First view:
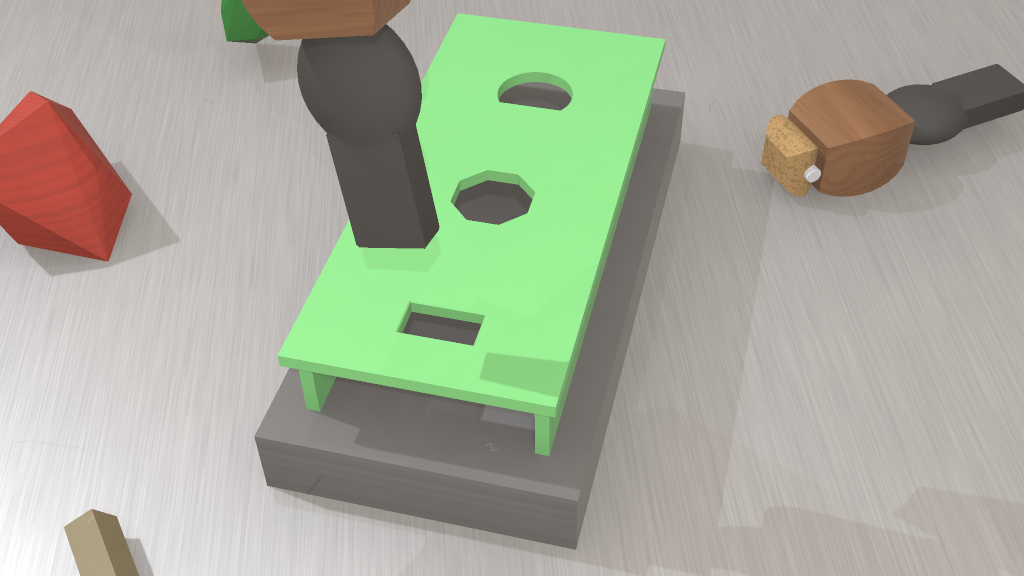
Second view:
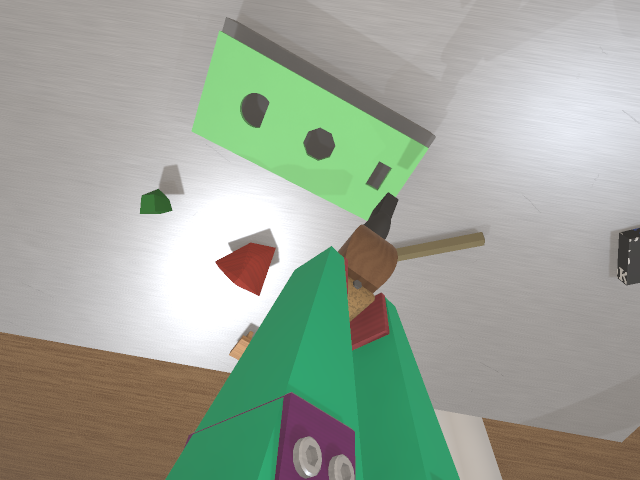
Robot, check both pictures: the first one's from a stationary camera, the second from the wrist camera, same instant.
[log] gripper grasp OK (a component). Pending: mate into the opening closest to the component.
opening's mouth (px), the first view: x=441, y=322
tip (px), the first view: x=398, y=239
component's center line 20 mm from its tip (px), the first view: x=374, y=141
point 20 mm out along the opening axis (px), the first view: x=435, y=250
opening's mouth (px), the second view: x=378, y=176
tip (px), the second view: x=385, y=204
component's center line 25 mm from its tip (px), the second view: x=375, y=227
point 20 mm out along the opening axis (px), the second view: x=380, y=187
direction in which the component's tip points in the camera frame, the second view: [0.36, -0.54, 0.76]
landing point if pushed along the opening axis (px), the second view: x=382, y=187
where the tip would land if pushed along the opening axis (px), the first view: x=409, y=338
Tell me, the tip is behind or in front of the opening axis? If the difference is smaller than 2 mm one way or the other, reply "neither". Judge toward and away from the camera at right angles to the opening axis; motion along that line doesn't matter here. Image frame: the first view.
in front
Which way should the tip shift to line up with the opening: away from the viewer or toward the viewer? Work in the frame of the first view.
away
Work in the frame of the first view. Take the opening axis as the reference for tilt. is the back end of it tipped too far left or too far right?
left
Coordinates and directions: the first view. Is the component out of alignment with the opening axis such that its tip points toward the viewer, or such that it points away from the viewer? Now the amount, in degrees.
14.9° toward
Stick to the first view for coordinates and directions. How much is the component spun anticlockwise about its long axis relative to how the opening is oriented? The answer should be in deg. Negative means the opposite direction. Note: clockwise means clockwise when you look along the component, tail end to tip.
-3.7
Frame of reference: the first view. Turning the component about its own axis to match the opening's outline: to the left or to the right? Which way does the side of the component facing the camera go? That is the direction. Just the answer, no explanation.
right
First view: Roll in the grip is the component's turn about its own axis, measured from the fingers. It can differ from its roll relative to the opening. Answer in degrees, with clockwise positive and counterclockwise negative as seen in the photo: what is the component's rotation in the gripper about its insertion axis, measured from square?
-21.1°
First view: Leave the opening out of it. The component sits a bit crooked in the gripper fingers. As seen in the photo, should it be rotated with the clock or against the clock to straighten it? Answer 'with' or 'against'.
with
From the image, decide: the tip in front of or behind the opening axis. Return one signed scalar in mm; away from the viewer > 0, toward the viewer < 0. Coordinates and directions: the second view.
7.5
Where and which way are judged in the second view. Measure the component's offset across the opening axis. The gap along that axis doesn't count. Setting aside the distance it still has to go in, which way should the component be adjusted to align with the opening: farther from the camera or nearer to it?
Nearer
